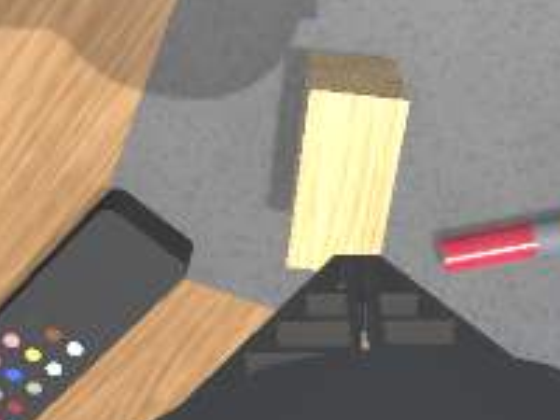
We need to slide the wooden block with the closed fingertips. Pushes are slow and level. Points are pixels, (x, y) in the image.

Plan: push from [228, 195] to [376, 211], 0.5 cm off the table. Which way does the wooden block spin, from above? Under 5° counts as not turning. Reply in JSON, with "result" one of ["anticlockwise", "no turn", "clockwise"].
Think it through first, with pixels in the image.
In the image, it goes mostly right.
The center of mass is at [342, 161]. Projected to the push's height, it's at [340, 143].
The push's line passes below the center of mass.
Pushing right, below the center of mass, turns it counterclockwise.
Answer: {"result": "anticlockwise"}
